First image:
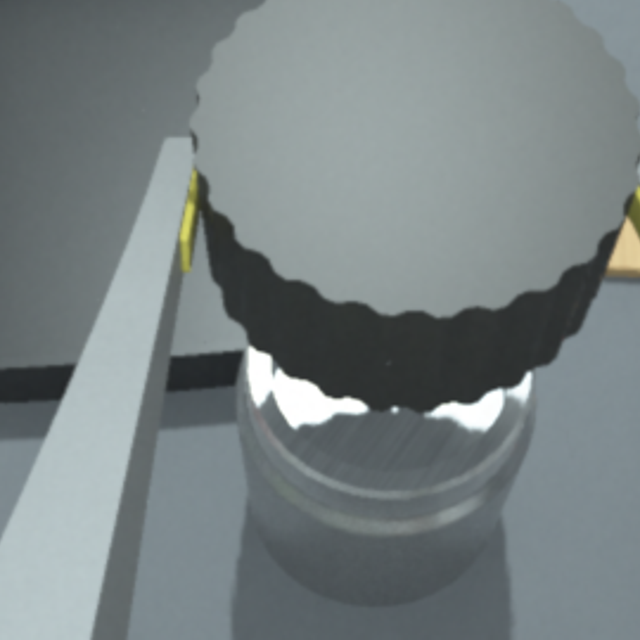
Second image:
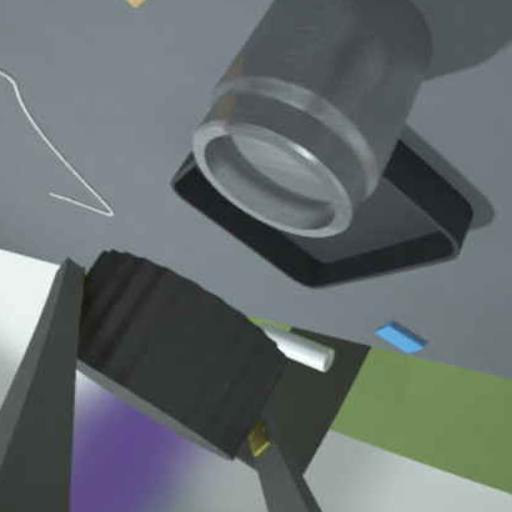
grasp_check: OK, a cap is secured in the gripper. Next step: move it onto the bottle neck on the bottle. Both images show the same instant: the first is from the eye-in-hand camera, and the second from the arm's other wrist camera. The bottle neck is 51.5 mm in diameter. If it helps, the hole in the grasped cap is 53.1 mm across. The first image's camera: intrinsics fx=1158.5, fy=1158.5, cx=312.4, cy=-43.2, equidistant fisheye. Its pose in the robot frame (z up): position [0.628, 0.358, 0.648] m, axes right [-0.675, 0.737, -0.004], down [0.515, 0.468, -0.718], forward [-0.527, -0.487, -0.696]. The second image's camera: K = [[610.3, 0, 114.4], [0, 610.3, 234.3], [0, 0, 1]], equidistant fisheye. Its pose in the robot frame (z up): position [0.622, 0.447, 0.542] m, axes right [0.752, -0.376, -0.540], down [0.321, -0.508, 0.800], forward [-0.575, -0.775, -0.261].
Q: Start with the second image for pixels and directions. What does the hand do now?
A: It's lined up and straight, so guide it straight on.
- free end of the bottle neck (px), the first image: [390, 360]
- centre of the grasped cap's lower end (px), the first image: [406, 231]
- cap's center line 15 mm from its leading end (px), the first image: [413, 171]
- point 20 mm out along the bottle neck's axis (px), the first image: [397, 306]
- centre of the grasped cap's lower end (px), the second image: [191, 314]
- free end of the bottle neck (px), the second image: [268, 185]
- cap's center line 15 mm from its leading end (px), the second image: [161, 362]
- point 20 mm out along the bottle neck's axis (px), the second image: [235, 241]
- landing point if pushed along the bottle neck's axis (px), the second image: [268, 184]
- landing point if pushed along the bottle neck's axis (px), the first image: [391, 363]
